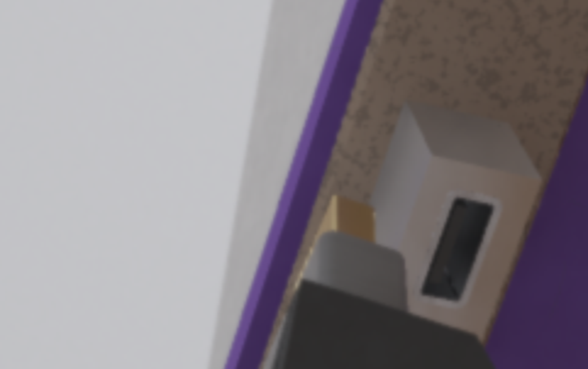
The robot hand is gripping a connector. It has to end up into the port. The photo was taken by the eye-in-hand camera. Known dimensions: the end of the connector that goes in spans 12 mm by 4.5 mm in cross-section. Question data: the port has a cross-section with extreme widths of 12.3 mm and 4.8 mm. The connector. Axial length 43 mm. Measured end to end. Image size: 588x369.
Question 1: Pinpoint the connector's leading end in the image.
(333, 248)
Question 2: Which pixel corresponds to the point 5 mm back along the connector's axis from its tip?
(333, 274)
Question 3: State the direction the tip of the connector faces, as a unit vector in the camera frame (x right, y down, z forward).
[0.00, -0.39, 0.92]
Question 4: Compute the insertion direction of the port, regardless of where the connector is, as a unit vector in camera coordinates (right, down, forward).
[-0.15, -0.36, 0.92]
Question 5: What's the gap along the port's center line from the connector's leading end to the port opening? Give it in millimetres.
9.3 mm
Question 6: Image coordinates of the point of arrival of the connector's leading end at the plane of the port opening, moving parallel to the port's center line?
(320, 206)
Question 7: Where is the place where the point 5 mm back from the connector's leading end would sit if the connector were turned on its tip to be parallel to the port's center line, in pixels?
(341, 273)
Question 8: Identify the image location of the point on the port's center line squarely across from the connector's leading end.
(476, 293)
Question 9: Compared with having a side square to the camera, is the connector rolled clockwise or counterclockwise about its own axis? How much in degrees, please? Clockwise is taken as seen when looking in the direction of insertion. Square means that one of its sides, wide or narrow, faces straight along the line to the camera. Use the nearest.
20° clockwise
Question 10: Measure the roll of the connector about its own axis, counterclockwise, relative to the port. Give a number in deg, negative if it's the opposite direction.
-3
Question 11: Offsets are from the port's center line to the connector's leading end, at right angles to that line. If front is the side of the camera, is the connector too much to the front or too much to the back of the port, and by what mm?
Too much to the front, 11.1 mm.
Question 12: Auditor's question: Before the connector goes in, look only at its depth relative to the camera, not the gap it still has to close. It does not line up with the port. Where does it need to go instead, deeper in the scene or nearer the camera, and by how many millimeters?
Deeper in the scene, 11.1 mm
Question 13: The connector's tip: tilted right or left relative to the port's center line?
Right
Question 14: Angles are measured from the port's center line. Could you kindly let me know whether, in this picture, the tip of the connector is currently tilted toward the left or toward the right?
The tip is tilted toward the right.
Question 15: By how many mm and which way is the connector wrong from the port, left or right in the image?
12.0 mm left
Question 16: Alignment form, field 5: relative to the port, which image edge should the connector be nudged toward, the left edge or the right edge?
Right edge
